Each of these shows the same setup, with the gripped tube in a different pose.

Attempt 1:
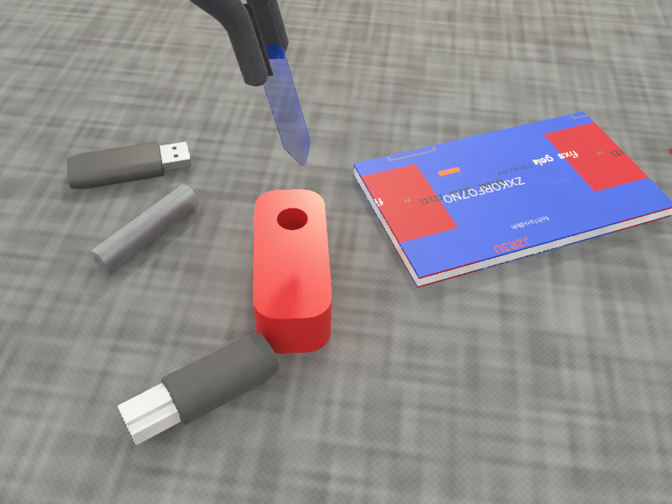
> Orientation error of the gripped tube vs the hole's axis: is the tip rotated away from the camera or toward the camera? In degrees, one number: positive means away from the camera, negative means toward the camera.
-5

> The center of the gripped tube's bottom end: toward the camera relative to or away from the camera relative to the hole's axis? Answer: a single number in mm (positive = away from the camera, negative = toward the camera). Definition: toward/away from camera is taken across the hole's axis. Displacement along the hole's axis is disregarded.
2.8

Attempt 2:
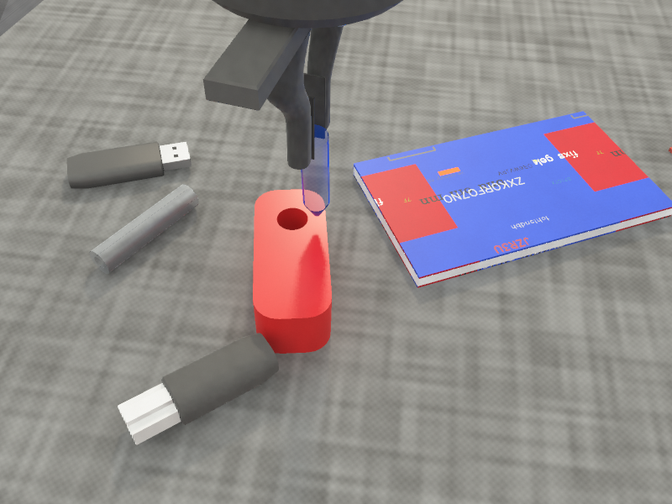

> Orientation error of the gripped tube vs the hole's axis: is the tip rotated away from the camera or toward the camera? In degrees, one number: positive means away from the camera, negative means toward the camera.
11

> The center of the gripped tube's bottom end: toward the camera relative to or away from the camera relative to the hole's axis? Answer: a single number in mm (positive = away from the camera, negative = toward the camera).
-2.6

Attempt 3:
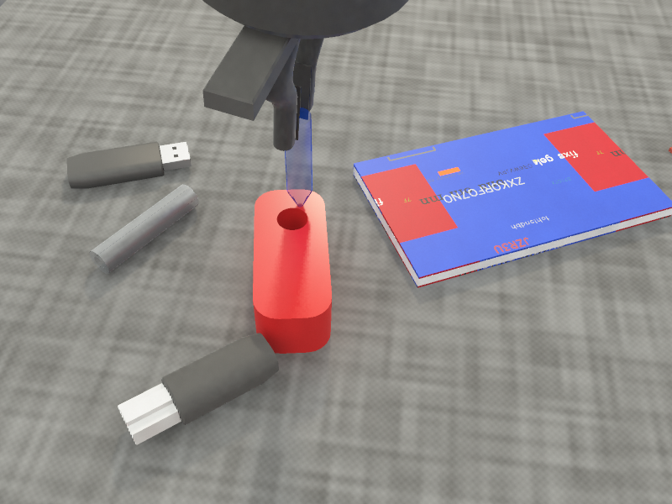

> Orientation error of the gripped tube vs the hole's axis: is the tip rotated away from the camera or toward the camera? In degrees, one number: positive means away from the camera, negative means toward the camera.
3

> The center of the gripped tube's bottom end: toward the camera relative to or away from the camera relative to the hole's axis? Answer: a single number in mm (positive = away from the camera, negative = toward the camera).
7.1

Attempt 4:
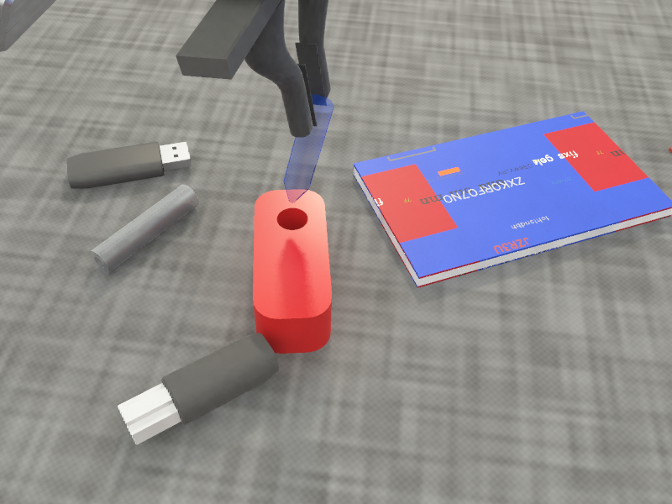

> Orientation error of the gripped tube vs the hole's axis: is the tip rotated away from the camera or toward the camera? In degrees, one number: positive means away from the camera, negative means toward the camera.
-1

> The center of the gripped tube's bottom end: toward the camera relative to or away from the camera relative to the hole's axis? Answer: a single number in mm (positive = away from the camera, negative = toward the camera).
0.2

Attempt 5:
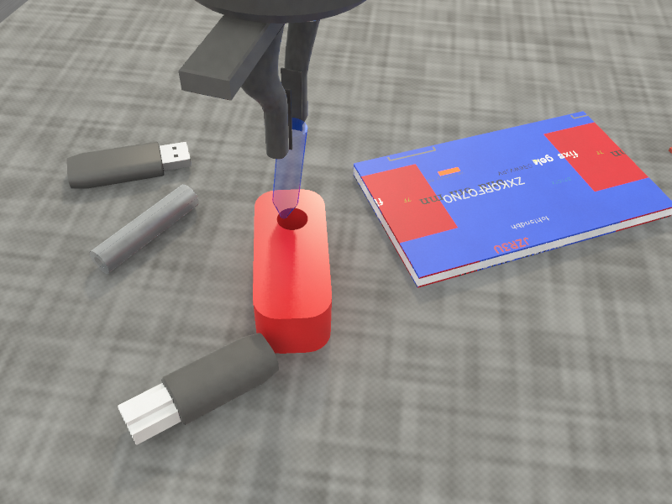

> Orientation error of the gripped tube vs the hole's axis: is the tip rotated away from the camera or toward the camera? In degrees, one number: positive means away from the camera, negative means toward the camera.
2

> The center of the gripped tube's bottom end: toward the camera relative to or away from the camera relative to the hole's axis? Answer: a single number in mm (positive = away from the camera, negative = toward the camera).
1.2

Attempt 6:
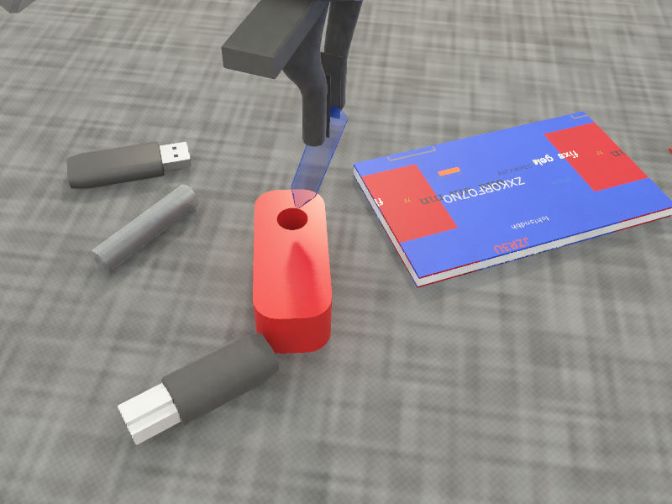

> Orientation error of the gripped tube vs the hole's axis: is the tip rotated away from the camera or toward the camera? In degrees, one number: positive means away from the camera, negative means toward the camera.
2

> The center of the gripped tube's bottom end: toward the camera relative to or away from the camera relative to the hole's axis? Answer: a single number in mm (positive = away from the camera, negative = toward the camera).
-2.0

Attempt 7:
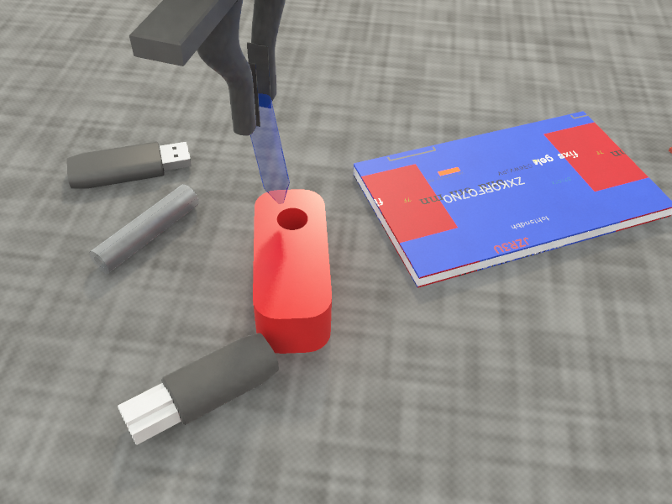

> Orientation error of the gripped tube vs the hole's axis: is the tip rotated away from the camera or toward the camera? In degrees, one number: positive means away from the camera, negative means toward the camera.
-4

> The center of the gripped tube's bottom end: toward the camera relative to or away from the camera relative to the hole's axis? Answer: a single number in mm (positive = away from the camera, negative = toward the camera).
1.6
